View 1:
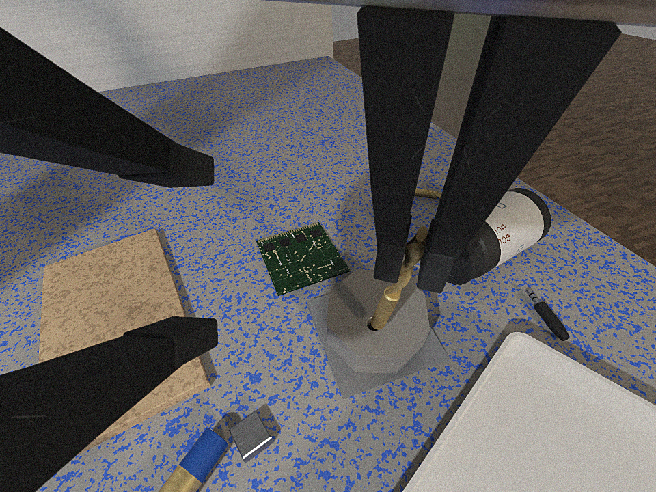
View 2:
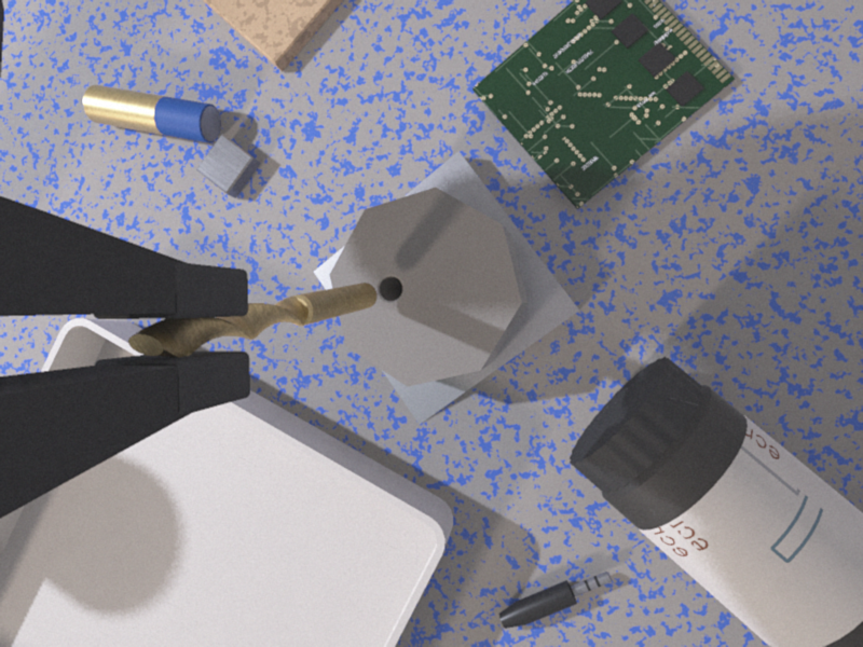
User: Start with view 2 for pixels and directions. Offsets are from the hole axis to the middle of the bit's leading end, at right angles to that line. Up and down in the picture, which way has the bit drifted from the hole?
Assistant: Down
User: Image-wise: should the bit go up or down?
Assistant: Up
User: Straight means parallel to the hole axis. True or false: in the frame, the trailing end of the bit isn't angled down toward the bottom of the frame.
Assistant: False
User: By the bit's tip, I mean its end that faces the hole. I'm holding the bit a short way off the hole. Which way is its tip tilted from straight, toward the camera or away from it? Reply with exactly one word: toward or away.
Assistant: toward
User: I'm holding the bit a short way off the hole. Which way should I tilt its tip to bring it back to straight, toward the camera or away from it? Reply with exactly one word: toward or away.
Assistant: away
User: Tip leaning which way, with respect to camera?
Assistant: Toward the camera.
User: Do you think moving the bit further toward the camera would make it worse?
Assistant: No
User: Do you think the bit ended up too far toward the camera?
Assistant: No
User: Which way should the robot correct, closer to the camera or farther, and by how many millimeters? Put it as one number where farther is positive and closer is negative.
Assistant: -4.4 mm
